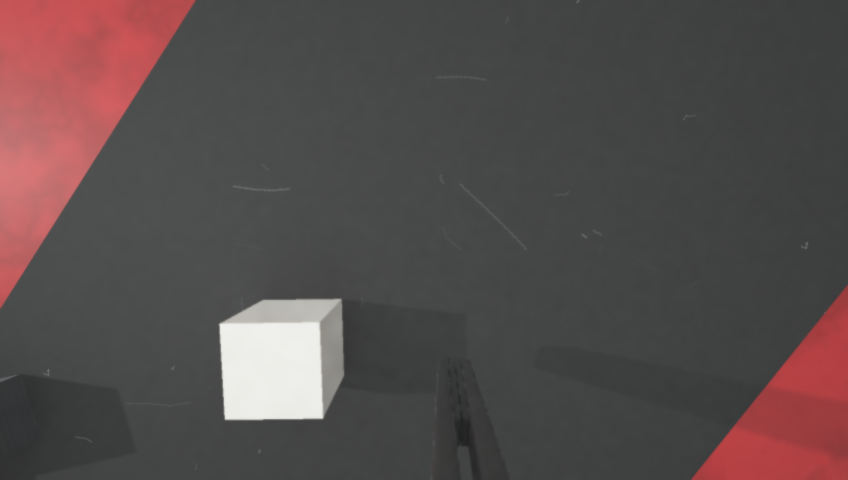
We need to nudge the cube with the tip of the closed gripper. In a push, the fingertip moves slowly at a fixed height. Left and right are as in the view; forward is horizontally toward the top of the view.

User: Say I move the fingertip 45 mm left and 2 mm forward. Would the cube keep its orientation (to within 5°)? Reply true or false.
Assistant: true
